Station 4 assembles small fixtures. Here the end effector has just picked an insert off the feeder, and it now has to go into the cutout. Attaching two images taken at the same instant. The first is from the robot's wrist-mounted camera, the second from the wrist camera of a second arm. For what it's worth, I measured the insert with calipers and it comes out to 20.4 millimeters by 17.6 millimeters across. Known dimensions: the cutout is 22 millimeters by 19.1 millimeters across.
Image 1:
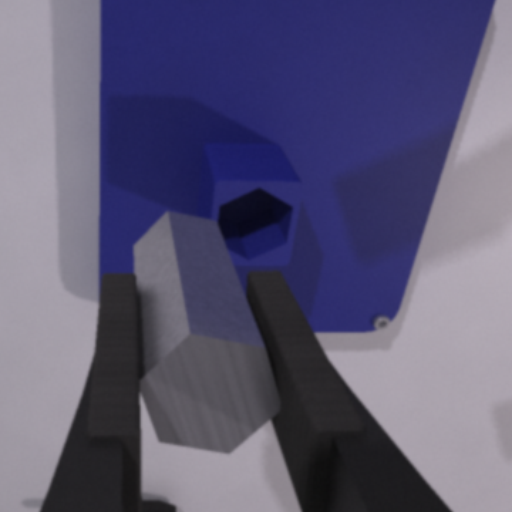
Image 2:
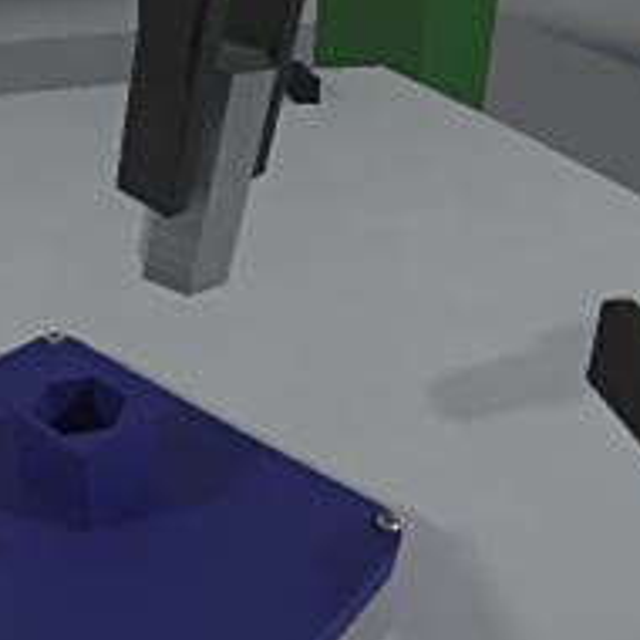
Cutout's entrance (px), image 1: (253, 225)
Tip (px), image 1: (181, 254)
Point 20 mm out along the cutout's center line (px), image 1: (270, 269)
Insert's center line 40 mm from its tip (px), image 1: (204, 364)
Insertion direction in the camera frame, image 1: [-0.04, -0.49, 0.87]
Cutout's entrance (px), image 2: (79, 405)
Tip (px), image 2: (181, 267)
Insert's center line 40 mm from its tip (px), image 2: (216, 91)
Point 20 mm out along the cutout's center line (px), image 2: (73, 329)
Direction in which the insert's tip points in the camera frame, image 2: [-0.17, 0.84, 0.52]
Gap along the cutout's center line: 29.5 mm
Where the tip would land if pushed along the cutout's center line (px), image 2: (180, 379)
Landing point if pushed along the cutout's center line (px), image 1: (170, 189)

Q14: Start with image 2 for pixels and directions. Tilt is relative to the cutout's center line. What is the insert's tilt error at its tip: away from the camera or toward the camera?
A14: The tip is off by 6.1° away from the camera.

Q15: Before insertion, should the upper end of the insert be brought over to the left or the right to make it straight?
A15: left

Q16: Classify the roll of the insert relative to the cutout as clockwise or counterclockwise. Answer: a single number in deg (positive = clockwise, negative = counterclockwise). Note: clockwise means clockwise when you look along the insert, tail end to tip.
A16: -19.3

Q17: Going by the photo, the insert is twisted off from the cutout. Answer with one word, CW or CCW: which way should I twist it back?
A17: CW

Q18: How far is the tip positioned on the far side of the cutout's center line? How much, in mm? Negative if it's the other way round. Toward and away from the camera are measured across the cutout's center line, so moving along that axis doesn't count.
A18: 8.6

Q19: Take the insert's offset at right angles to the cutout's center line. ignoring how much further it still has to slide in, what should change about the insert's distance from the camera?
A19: make it closer

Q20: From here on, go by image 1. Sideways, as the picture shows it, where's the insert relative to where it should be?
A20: Too far left

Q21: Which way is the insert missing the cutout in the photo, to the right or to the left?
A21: It's missing it to the left.
